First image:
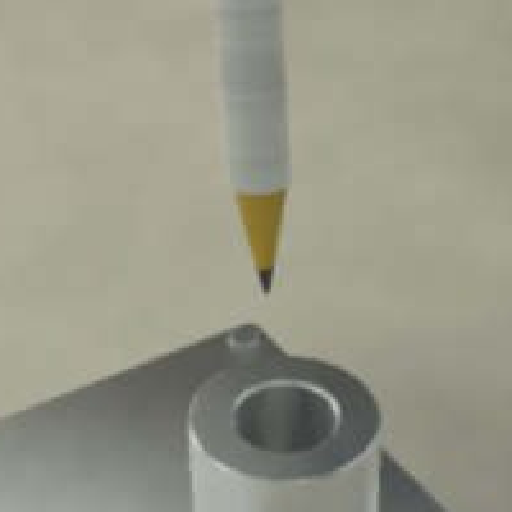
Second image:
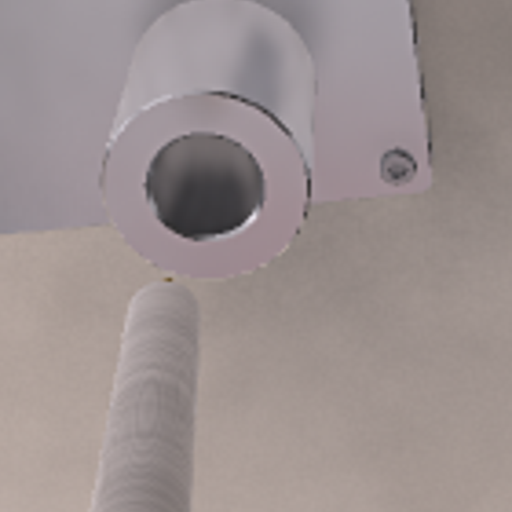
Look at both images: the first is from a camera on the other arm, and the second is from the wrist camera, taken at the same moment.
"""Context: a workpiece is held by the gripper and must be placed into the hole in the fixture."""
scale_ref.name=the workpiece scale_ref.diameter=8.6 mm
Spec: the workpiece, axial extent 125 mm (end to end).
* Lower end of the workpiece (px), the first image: [266, 292]
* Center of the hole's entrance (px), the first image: [285, 415]
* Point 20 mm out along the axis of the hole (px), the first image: [284, 306]
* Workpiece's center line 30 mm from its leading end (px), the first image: [252, 70]
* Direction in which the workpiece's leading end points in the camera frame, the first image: [0.04, 0.87, 0.48]
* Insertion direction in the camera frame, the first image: [-0.02, 0.71, 0.70]
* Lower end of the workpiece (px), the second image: [168, 280]
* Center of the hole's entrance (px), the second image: [205, 187]
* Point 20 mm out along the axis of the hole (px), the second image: [192, 265]
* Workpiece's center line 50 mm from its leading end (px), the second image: [151, 427]
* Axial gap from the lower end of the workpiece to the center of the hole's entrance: 23.4 mm
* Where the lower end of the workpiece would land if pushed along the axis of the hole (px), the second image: [185, 188]
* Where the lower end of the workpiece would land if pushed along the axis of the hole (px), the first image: [269, 420]
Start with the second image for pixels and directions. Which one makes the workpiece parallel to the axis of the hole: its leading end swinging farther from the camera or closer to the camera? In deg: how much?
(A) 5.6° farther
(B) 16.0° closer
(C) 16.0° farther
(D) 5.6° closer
B
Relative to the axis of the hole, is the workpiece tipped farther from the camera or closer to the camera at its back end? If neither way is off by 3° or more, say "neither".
Closer
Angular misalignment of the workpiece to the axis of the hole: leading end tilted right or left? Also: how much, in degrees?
Left, 1.3°
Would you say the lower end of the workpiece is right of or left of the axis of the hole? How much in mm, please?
Left, 2.6 mm
